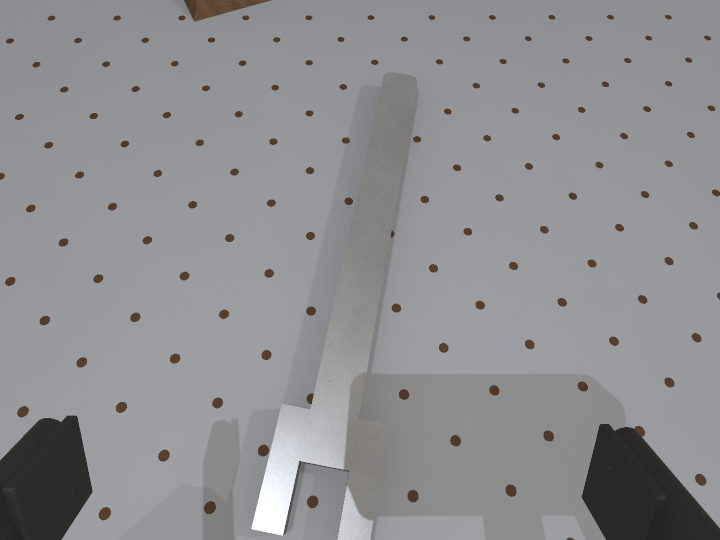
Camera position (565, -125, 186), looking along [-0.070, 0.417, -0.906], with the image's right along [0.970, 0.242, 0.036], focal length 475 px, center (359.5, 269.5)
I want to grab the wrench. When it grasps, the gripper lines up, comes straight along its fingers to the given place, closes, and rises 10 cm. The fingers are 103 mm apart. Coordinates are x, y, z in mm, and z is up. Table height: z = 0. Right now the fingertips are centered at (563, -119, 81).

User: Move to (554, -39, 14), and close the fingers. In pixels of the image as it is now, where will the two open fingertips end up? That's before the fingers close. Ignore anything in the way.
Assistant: (241, 253) and (496, 260)

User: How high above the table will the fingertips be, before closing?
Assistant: 14 mm

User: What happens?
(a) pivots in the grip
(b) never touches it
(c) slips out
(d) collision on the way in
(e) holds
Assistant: e
